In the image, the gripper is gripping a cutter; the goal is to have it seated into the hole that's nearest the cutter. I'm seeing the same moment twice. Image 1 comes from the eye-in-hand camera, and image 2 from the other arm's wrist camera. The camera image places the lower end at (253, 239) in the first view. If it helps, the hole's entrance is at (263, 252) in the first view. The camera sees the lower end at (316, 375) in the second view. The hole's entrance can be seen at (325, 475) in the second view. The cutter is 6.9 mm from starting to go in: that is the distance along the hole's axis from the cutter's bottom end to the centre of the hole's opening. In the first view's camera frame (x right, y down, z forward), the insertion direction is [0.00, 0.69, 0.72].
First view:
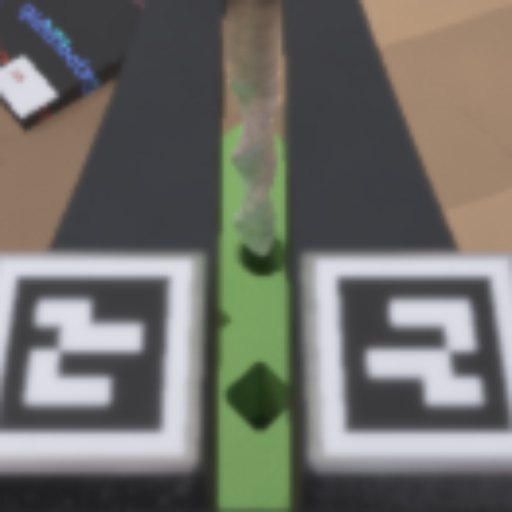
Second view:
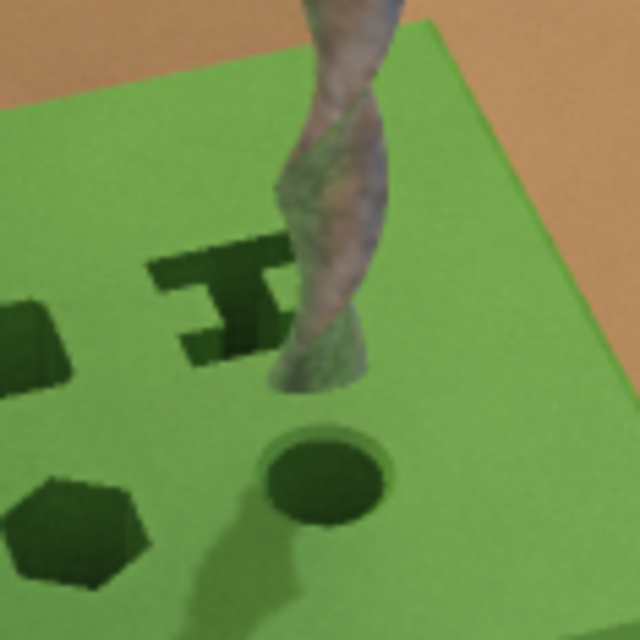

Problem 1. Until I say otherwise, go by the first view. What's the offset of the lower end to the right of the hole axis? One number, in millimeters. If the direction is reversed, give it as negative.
-2
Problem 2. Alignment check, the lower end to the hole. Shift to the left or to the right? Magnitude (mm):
Right, 2 mm
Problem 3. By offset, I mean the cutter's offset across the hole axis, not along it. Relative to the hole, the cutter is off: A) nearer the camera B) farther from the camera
A
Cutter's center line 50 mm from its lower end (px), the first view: (253, 30)
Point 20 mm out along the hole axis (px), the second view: (345, 247)
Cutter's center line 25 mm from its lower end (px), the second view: (341, 68)
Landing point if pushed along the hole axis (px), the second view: (310, 449)
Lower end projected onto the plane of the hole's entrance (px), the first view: (253, 262)
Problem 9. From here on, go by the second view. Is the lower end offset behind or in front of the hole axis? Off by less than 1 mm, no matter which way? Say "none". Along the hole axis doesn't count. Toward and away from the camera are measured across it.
Behind
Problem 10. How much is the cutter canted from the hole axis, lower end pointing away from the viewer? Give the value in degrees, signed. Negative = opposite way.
0
